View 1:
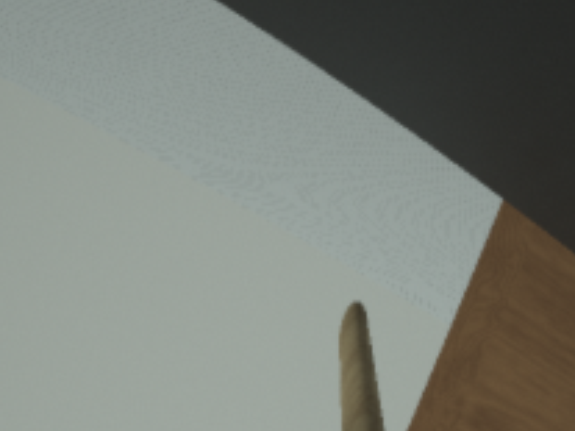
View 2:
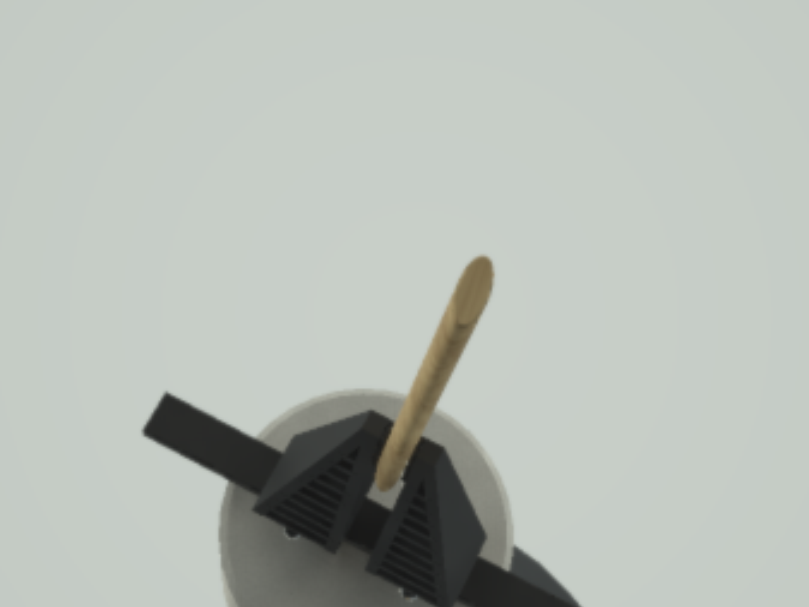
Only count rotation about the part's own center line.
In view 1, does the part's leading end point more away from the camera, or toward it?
Away

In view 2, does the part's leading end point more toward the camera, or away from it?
Toward

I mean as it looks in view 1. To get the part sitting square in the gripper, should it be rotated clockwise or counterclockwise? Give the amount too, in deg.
8° counterclockwise

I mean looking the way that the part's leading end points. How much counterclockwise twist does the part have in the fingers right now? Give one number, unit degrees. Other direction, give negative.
-8

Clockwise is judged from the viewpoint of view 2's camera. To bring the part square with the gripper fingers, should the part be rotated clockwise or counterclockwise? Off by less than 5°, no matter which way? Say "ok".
Clockwise

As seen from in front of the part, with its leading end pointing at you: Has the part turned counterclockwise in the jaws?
Yes
